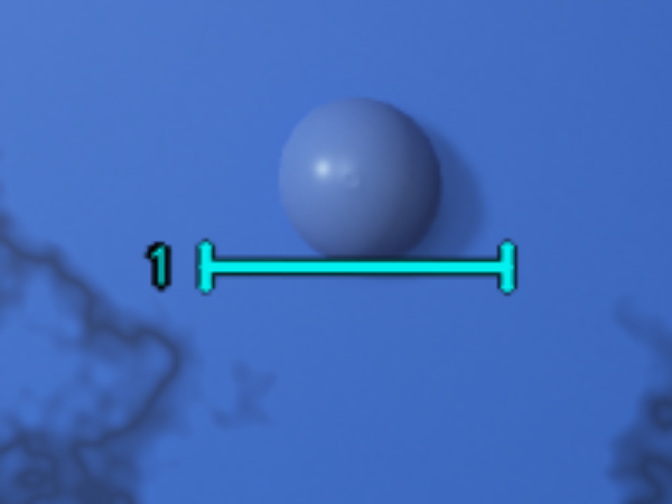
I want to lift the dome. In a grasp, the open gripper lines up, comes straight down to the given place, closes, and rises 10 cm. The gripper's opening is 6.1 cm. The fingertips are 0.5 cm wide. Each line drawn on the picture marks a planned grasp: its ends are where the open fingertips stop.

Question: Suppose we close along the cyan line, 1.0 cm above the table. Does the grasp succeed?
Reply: No
